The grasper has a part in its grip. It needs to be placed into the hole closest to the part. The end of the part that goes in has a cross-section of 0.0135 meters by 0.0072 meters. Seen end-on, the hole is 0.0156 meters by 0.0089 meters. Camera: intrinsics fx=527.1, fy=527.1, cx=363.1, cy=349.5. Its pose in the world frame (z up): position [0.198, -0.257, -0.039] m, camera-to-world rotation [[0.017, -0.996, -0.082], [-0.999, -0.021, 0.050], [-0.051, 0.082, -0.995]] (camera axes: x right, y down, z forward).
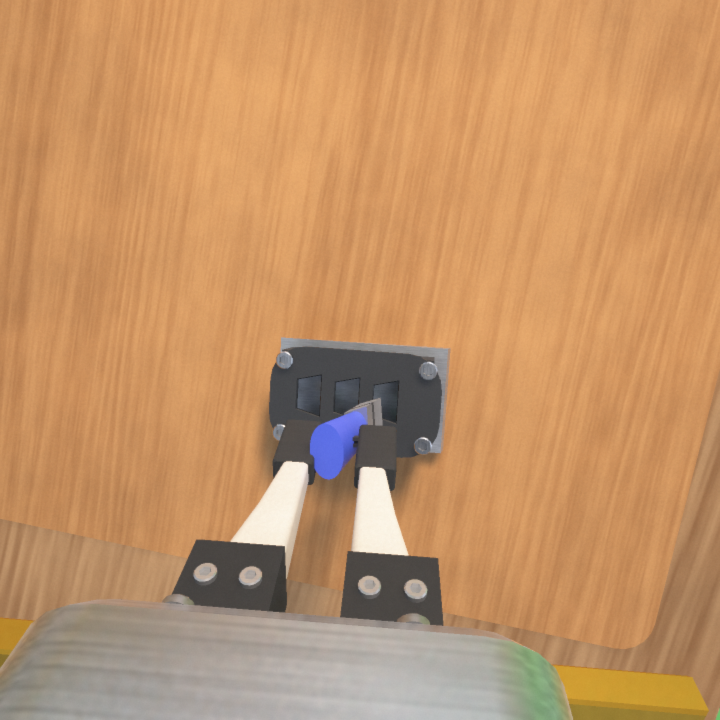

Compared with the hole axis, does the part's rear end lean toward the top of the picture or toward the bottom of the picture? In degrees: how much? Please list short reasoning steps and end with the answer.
Leading end at [371, 417]
30 mm back along its center line: [347, 436]
If it were straight, that would be at [359, 439]
The difference has a component of 2.8 px toward the top of the picture
At about 3.51 px/mm, that's 2.8 / 3.51 = 0.8 mm
Its rear end leans asin(0.8 / 30) = 2° that way, so its leading end points toward the bottom of the picture
Answer: 2° up
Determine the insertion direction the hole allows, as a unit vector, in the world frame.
[0.00, -0.08, -1.00]
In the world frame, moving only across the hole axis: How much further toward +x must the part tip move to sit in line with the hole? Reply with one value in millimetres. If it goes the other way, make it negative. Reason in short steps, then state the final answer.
Move to the right ≈ 2.7 mm, along [0.02, -1.00, 0.08]
Move toward the bottom of the picture ≈ -2.5 mm, along [-1.00, -0.02, 0.01]
x: 2.7 × 0.02 + -2.5 × -1.0 = 2.6 mm
Answer: +2.6
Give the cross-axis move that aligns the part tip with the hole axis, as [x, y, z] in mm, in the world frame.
[2.5, -2.7, 0.2]
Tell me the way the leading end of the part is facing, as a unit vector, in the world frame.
[-0.03, -0.20, -0.98]
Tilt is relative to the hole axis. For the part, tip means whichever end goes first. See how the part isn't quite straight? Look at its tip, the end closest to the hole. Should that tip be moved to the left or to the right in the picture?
Left
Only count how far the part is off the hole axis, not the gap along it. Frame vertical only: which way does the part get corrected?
Toward the top
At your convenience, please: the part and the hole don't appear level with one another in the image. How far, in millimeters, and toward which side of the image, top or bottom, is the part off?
Toward the bottom, 2.5 mm
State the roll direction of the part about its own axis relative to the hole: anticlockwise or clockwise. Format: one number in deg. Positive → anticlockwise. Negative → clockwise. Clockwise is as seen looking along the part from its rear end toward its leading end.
+8
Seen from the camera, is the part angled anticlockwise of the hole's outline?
Yes
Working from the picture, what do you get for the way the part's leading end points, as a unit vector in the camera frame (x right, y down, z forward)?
[0.25, -0.05, 0.97]
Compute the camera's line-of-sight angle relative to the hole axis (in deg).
11
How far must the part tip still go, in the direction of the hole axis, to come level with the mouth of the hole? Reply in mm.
Unclear from nearly end-on: about 13 to 33 mm. A side view would help.
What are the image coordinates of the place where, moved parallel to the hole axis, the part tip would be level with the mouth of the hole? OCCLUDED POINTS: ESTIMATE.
[377, 407]
